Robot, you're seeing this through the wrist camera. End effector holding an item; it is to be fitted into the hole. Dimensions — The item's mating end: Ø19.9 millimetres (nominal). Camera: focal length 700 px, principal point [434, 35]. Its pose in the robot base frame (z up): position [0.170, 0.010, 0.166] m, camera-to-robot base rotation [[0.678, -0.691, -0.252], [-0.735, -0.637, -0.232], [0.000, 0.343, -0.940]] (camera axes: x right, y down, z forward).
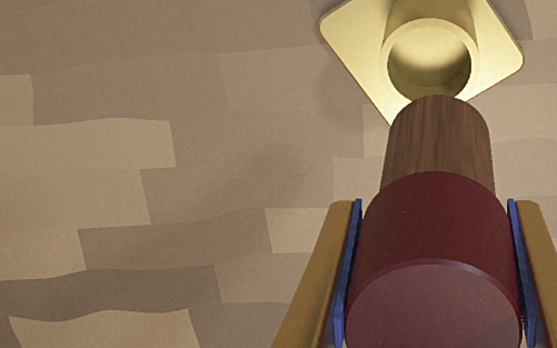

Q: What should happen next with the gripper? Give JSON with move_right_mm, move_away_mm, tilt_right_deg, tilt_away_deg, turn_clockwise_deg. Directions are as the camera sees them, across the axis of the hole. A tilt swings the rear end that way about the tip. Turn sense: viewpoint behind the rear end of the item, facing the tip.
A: {"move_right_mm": -2.1, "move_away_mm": 0.5, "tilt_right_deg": 1, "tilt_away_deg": -1, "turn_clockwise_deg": 0}
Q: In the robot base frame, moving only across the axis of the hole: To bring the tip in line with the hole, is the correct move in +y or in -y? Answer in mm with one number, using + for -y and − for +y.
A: -1.2
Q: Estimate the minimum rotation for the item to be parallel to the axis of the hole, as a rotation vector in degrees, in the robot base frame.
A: [0, 2, 0]
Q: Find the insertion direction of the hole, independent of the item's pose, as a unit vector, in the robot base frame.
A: [0.00, 0.00, -1.00]
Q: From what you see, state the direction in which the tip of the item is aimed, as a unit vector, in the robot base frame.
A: [0.03, 0.00, -1.00]
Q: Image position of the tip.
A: [439, 140]
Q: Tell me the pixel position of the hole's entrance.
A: [429, 66]
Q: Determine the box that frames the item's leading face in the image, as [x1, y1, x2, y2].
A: [388, 94, 489, 183]
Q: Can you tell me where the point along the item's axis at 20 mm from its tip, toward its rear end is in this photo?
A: [437, 199]
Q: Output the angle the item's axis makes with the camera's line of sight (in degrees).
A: 30
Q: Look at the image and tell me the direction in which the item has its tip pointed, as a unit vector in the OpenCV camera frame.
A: [0.02, -0.36, 0.93]
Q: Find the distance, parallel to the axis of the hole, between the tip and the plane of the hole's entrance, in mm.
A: 38.6 mm
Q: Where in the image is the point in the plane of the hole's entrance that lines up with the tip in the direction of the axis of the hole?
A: [438, 64]
